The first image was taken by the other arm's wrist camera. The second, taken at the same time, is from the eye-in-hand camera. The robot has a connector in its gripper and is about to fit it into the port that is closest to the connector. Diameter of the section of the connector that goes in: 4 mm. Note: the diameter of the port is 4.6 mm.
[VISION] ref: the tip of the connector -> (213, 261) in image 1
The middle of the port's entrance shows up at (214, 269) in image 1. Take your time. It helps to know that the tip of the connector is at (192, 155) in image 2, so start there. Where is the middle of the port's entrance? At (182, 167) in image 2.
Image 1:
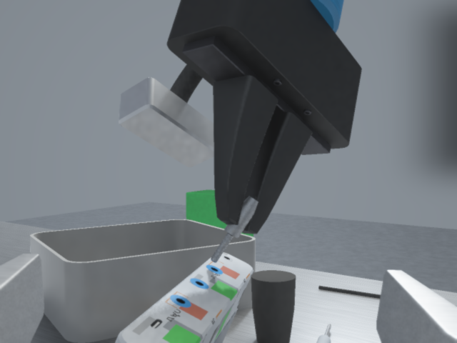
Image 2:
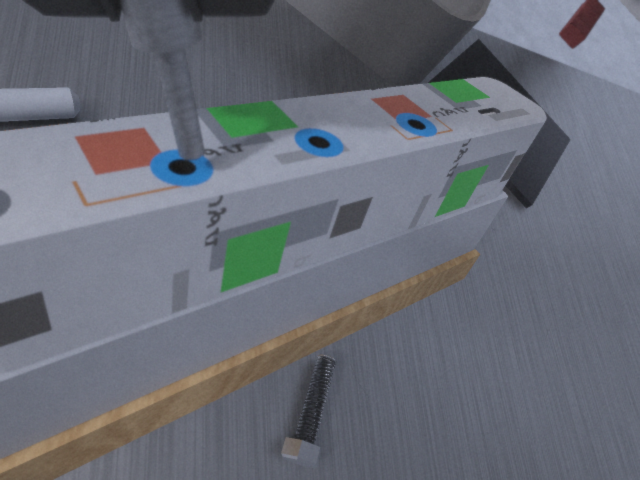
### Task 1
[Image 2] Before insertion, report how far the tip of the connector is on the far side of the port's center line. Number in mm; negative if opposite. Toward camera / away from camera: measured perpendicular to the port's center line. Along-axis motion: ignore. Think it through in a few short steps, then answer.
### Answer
Image 2: tip at (192, 155), port at (182, 167)
Image 1: tip at (213, 261), port at (214, 269)
Let g be the gap along the axis, d the offset away from image 2's camera, and s the offset to the right in image 2
s ≈ 1.5 mm
In image 2 it looks 1.9 mm out along the axis: 0.81 g + 0.59 d - 0.01 s = 1.9
In image 1 it looks 3.7 mm out along the axis: 0.94 g - 0.18 d - 0.27 s = 3.7
Solving: g = 4.0 mm, d = -2.2 mm
Answer: -2.2
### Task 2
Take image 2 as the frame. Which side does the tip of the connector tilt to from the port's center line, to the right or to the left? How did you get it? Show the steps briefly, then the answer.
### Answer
Tip at (192, 155)
20 mm back along its center line: (163, 22)
If it were straight, that would be at (200, 27)
The difference has a component of 37.4 px to the left
At about 8.22 px/mm, that's 37.4 / 8.22 = 4.5 mm
Its rear end leans asin(4.5 / 20) = 13° that way, so its tip points to the right
Answer: right
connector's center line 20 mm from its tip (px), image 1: (233, 230)
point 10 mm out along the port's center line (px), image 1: (221, 253)
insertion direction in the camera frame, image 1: [-0.39, 0.91, 0.15]
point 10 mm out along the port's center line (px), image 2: (184, 113)
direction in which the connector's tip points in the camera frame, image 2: [0.00, 0.73, 0.69]
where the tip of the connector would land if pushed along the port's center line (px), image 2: (191, 175)
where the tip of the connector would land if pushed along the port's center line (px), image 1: (210, 267)
